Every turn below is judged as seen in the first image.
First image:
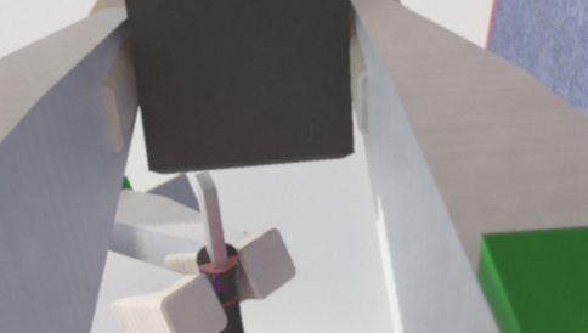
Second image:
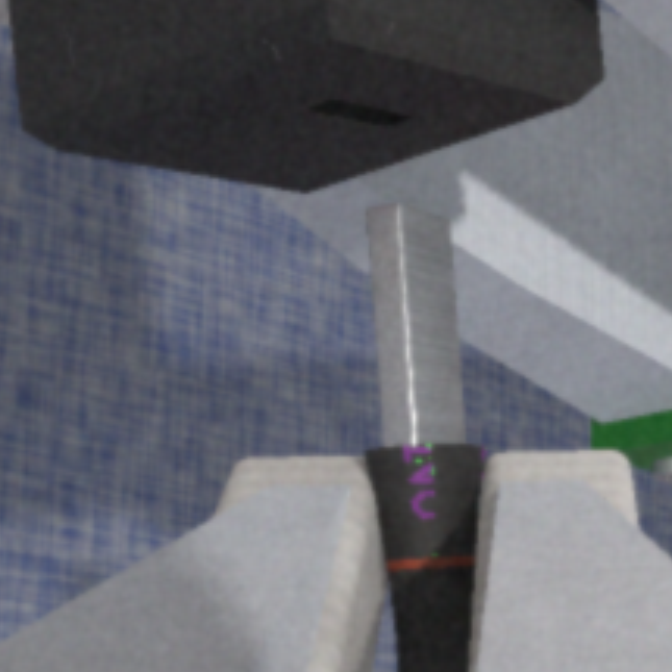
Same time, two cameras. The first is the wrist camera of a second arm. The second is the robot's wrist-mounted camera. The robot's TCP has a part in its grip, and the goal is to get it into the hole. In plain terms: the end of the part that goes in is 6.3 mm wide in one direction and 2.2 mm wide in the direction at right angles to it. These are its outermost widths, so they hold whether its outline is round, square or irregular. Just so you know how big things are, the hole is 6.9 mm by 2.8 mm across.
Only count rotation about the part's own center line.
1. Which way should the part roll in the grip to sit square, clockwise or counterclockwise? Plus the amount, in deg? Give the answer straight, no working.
counterclockwise, 24°
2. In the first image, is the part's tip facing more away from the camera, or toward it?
toward
